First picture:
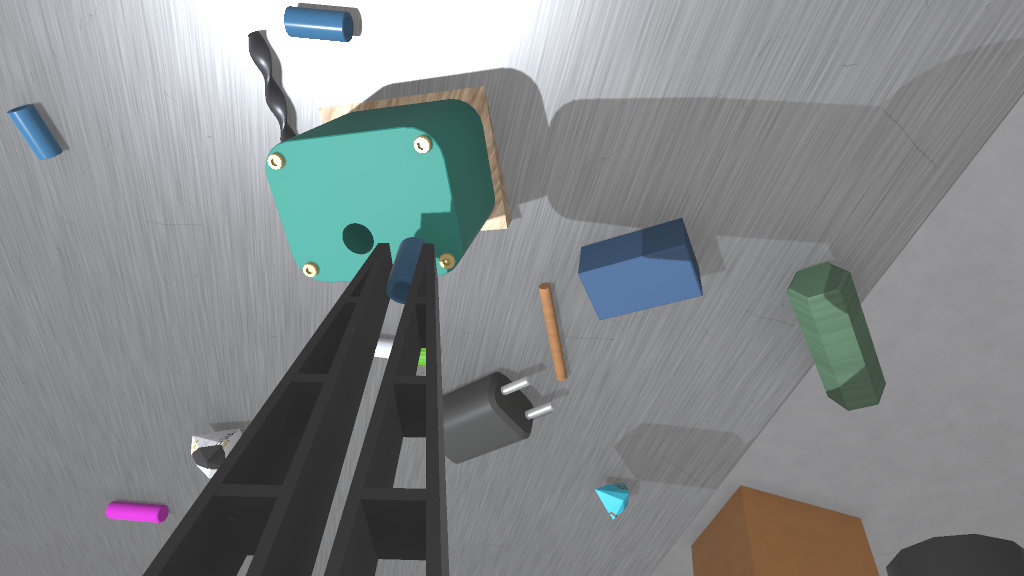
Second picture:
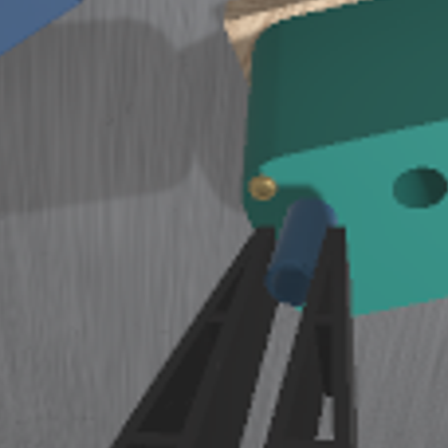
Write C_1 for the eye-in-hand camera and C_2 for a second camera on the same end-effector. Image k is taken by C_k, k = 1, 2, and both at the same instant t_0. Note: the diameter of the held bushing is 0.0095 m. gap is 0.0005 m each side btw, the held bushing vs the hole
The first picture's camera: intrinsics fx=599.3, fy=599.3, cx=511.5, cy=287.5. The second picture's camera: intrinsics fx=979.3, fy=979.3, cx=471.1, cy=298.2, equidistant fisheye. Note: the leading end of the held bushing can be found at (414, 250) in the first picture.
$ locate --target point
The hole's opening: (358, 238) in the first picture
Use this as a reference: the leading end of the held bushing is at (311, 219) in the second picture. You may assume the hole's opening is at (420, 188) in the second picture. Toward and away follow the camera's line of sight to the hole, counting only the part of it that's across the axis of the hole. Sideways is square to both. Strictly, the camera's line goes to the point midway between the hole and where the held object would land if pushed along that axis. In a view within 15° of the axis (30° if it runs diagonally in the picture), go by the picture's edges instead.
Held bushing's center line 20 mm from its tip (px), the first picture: (403, 291)
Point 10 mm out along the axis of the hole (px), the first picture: (344, 251)
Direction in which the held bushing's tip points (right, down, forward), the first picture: [0.03, -0.61, 0.79]
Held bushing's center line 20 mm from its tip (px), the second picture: (292, 284)
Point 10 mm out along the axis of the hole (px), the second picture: (425, 225)
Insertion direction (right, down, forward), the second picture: [-0.12, -0.75, 0.65]
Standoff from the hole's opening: 5 mm
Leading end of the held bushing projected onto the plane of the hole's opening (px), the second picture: (311, 199)
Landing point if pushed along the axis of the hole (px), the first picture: (420, 243)
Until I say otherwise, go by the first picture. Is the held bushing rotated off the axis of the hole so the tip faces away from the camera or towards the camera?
Towards
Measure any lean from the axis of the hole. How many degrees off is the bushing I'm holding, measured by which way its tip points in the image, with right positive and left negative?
-14°
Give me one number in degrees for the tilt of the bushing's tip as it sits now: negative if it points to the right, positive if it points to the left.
+14°
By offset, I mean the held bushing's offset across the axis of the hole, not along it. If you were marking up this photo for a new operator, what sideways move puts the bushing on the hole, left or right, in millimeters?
Left, 15 mm
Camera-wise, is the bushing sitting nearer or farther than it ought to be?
nearer
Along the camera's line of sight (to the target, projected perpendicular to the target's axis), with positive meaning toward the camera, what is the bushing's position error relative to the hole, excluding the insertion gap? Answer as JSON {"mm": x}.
{"mm": 15}
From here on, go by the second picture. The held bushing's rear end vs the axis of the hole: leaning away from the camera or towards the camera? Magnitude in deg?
Towards, 11 degrees
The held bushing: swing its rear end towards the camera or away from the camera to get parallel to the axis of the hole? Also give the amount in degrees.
Away, 11 degrees
